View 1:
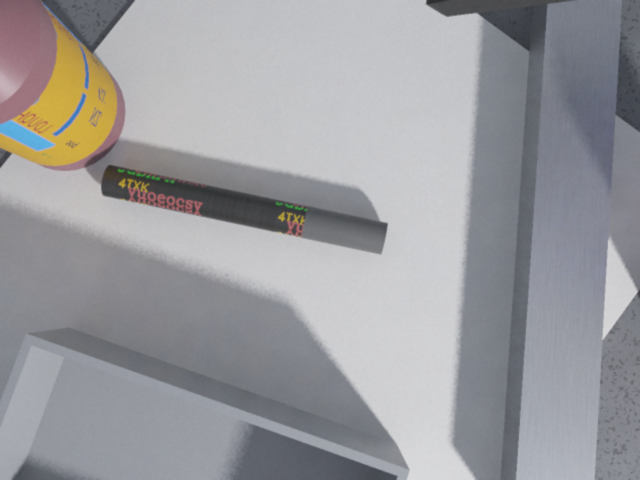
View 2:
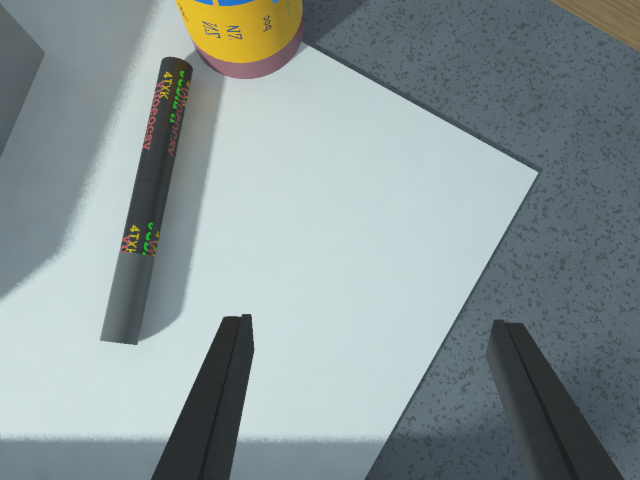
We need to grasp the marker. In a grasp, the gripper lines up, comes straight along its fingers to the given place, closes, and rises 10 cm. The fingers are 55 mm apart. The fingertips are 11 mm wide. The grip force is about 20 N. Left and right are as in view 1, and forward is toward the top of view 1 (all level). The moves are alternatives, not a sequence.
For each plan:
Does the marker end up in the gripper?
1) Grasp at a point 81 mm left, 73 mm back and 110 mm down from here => Yes
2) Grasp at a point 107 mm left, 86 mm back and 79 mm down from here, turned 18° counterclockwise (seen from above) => No
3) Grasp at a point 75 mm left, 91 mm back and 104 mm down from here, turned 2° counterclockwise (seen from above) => Yes
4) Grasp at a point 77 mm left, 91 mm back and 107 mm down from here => Yes
